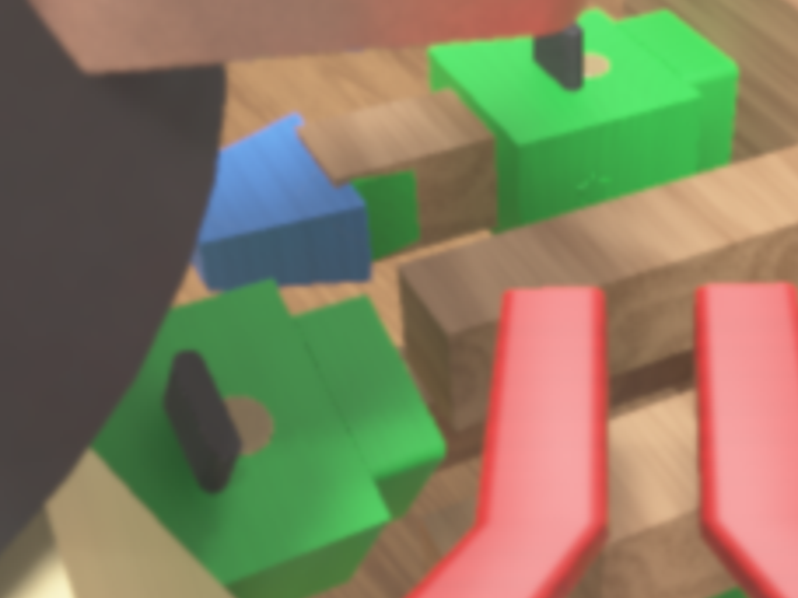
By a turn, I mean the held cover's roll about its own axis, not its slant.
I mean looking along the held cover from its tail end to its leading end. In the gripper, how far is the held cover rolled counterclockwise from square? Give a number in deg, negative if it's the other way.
-12
